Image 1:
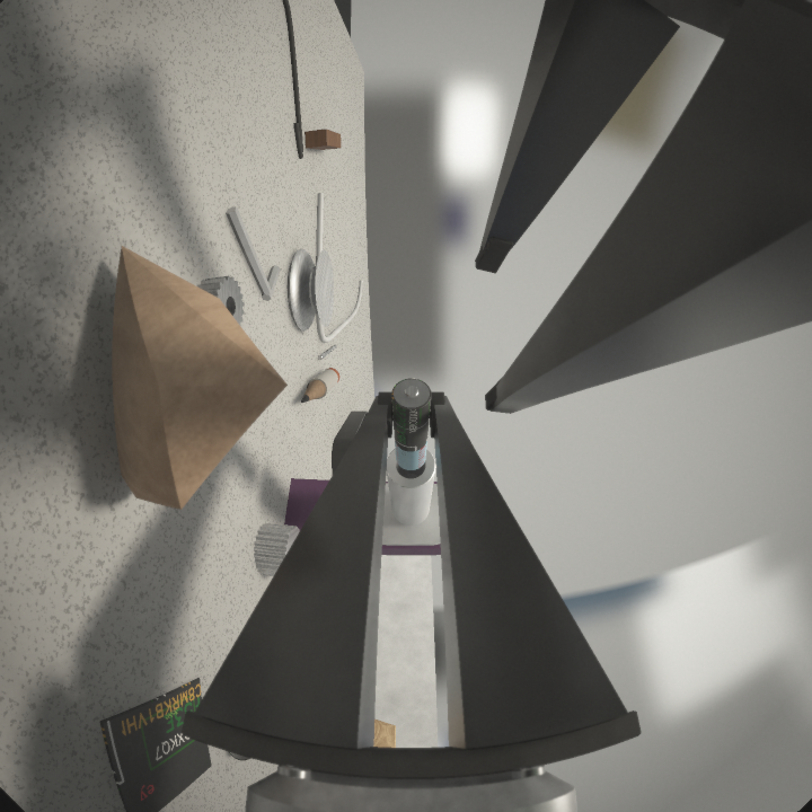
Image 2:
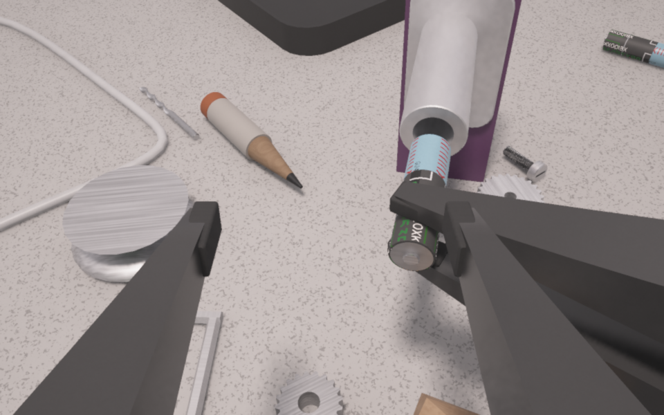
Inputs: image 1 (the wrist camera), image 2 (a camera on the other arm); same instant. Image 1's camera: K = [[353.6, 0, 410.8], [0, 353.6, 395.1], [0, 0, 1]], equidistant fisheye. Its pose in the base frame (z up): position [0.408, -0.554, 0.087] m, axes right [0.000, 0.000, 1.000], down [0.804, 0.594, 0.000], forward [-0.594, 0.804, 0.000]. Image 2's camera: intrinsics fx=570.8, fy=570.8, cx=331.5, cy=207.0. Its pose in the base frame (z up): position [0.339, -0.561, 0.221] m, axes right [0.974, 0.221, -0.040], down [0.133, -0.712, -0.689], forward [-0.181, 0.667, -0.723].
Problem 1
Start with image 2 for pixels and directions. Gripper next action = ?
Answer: It's lined up and straight, so guide it straight in.
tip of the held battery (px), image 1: (410, 457)
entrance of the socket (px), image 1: (410, 464)
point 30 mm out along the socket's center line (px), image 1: (410, 434)
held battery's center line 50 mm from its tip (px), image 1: (411, 393)
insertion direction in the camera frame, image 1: [0.00, 0.59, 0.80]
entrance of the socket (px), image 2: (433, 133)
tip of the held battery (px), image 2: (430, 149)
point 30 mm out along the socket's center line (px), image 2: (423, 190)
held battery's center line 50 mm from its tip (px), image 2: (411, 256)
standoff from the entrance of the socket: 9 mm
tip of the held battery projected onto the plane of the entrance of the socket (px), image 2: (433, 133)
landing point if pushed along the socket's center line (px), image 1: (410, 465)
